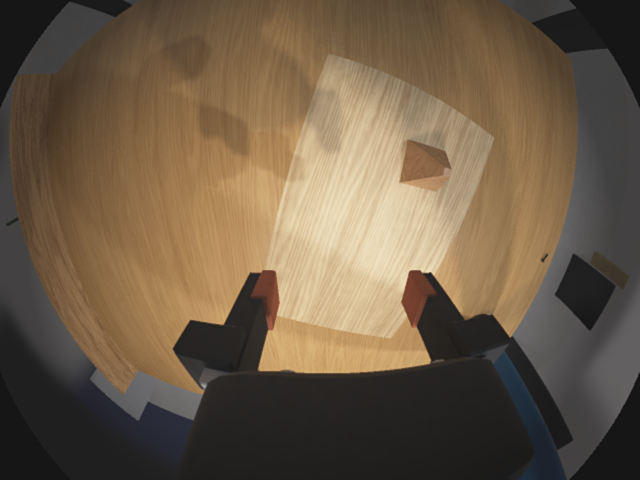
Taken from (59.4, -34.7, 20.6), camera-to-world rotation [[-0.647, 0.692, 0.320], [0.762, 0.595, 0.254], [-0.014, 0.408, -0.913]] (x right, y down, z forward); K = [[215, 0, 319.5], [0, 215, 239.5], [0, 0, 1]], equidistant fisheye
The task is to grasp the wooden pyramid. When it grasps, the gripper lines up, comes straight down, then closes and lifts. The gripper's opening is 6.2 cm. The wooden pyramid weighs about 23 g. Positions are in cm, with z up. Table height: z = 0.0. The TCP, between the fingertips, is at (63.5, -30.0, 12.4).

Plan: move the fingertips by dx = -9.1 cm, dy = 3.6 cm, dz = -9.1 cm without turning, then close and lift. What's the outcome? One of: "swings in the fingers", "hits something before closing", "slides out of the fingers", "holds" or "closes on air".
holds
